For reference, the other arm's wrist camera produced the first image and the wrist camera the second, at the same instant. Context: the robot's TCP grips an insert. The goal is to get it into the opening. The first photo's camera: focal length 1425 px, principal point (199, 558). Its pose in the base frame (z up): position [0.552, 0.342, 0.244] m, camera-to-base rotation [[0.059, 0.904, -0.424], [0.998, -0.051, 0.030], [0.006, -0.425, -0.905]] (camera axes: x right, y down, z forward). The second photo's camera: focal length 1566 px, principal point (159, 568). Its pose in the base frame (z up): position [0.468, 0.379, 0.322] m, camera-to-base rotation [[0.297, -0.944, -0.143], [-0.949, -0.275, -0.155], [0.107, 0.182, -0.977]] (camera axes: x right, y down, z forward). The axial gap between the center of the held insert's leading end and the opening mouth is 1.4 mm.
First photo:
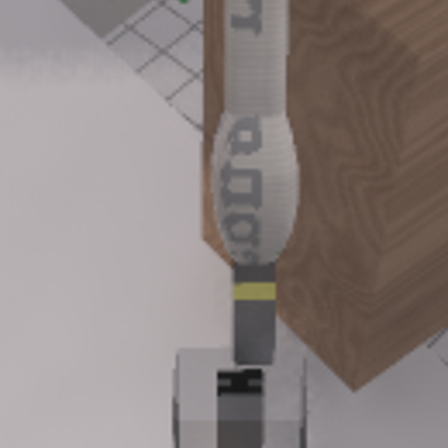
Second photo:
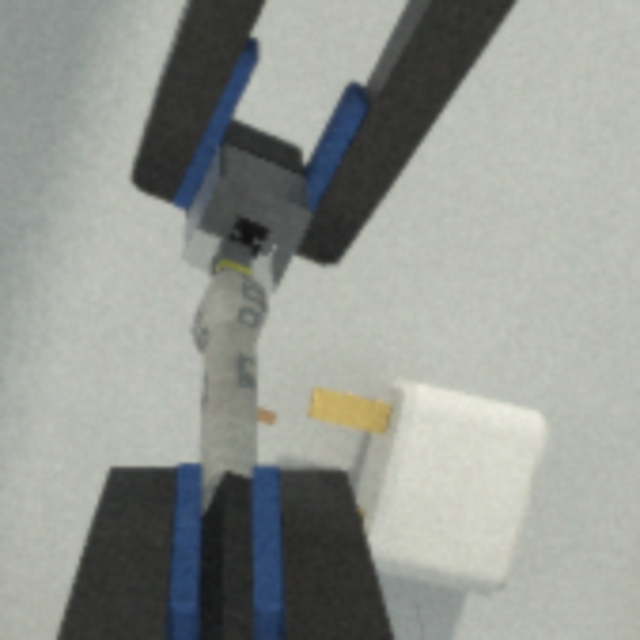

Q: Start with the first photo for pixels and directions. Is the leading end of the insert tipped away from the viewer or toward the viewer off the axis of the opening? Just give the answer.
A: toward
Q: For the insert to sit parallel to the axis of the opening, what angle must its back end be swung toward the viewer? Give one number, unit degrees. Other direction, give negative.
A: 2
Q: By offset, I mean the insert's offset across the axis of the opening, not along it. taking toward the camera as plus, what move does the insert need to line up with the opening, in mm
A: +2.1 mm
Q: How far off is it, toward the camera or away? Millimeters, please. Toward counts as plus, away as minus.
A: -2.1 mm
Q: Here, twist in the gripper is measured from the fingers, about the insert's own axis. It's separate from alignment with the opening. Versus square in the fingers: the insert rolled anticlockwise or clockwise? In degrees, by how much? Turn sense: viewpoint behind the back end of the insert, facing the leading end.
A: Unclear from this view: probably between 33° clockwise and 3° clockwise. I'd look again from closer, or from another side.
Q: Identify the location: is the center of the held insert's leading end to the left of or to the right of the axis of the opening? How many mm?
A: 1.2 mm right
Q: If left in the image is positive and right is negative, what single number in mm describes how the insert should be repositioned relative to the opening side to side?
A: +1.2 mm
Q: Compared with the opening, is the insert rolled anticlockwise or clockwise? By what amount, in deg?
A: Can't tell exactly from this view: somewhere between 2° clockwise and 28° anticlockwise. I'd look again from closer, or from another side.
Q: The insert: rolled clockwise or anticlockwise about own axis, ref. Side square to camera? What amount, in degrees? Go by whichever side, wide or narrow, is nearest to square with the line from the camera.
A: Can't tell exactly from this view: somewhere between 13° clockwise and 23° anticlockwise. I'd look again from closer, or from another side.
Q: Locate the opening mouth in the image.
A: (239, 382)
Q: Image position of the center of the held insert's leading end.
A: (253, 357)
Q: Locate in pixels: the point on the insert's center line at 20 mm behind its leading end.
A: (254, 147)
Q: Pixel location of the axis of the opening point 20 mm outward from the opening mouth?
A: (239, 177)
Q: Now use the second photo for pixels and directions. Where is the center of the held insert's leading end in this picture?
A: (231, 253)
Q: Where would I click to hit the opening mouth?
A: (247, 237)
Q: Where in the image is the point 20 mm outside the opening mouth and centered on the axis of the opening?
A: (251, 307)
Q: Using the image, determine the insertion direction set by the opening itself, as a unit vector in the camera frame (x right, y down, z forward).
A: [0.03, -0.56, 0.83]
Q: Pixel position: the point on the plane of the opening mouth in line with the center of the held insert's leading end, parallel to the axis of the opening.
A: (230, 248)
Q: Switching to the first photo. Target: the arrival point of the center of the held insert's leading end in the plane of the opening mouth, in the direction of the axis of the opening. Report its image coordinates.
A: (252, 369)
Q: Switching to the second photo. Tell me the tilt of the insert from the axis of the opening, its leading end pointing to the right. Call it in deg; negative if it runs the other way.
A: 1
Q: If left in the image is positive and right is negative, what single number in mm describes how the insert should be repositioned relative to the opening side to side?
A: -2.0 mm
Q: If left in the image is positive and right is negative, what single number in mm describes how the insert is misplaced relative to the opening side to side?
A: +2.0 mm
